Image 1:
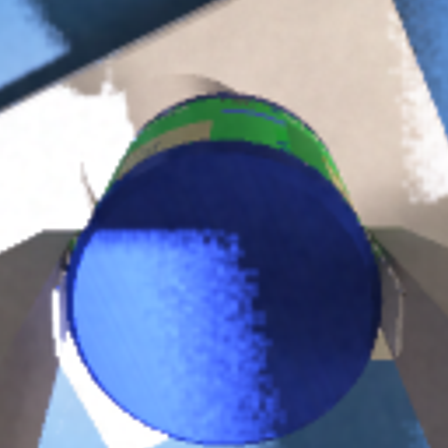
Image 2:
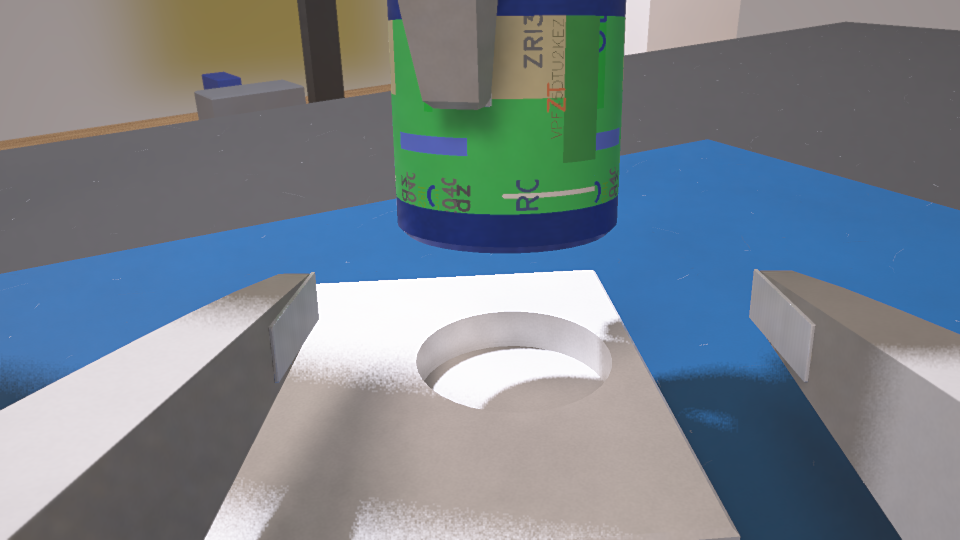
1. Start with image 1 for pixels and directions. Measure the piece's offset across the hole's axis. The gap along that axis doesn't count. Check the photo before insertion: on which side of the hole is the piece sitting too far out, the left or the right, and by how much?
The right, 9.2 mm

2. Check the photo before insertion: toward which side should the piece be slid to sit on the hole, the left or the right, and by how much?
The left, 9.2 mm

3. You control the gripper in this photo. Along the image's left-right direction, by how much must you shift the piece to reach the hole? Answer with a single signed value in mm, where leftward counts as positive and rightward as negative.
+9.2 mm

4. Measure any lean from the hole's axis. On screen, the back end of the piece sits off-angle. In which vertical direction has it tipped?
Down

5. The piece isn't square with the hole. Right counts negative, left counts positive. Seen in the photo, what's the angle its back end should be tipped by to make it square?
-7°

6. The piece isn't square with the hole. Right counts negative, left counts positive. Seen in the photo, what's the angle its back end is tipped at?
7°

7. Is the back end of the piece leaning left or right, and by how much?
Left, 7°

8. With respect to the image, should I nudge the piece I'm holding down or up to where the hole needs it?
down

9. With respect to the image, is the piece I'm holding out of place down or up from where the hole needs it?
up
